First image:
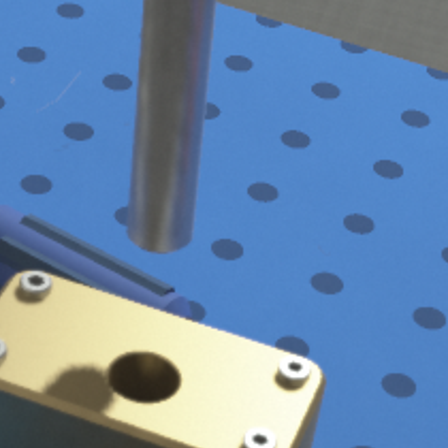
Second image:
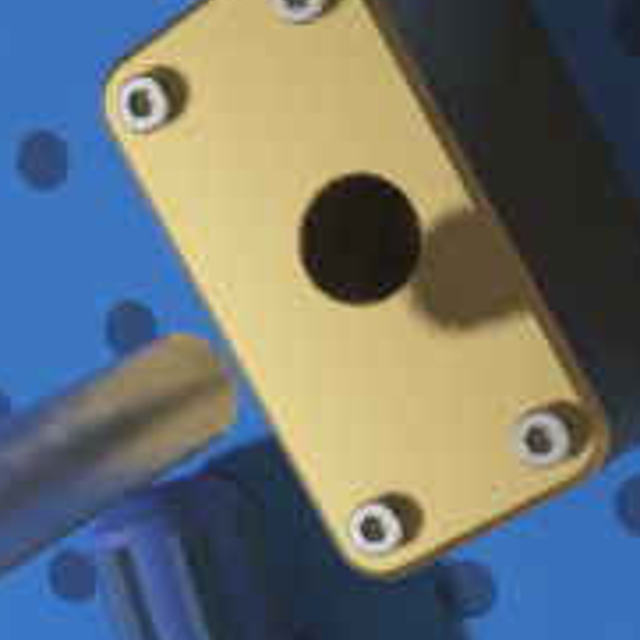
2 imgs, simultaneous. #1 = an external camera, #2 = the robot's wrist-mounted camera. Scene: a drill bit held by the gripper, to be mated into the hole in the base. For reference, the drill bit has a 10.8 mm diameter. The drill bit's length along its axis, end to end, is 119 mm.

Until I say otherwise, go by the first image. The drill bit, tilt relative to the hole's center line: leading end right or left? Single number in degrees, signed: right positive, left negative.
2.2
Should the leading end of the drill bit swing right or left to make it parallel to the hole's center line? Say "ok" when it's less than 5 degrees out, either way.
ok
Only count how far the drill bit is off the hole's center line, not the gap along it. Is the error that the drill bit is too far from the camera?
Yes
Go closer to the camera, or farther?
Closer.
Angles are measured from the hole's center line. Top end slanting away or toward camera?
away
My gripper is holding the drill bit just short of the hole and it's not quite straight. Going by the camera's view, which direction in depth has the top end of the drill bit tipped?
Away from the camera
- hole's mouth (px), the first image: (144, 376)
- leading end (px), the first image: (159, 238)
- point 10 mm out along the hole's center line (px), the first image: (150, 331)
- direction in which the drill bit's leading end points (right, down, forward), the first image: [-0.06, 0.81, 0.58]
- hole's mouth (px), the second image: (359, 240)
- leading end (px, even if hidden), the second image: (188, 389)
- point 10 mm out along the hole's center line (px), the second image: (321, 251)
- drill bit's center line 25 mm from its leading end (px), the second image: (57, 465)
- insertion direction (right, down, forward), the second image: [0.47, -0.29, 0.83]
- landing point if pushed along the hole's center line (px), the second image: (255, 363)
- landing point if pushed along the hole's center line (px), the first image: (149, 312)
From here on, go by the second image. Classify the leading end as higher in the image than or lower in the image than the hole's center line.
lower
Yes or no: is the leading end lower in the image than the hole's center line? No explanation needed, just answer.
yes
